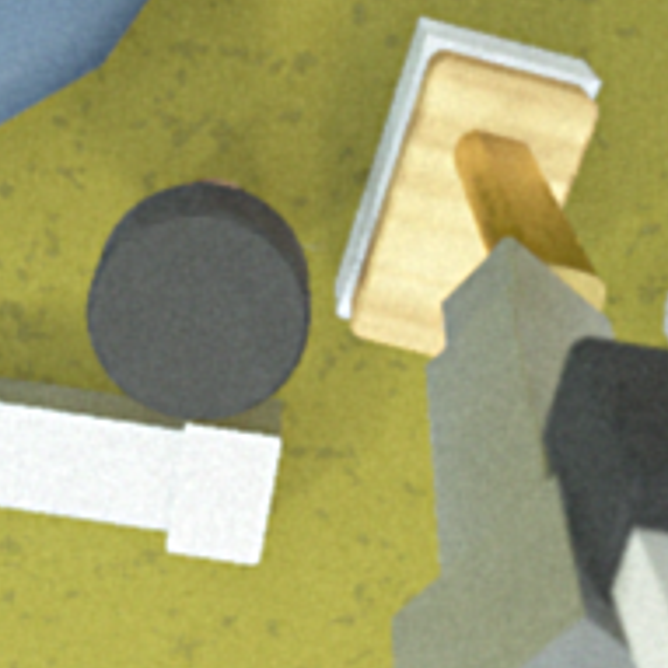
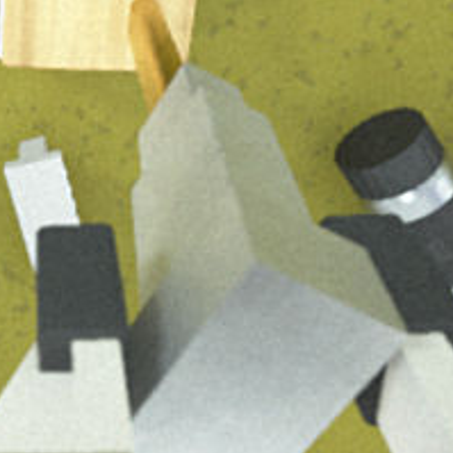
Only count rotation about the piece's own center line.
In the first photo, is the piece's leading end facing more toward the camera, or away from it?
Away
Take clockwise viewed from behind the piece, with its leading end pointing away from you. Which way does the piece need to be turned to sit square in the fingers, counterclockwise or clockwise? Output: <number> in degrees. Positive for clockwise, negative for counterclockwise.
-30
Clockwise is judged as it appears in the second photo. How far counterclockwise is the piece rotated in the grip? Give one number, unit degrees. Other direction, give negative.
-30
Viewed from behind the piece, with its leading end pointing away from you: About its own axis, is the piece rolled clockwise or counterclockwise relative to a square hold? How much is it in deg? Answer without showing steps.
30° clockwise
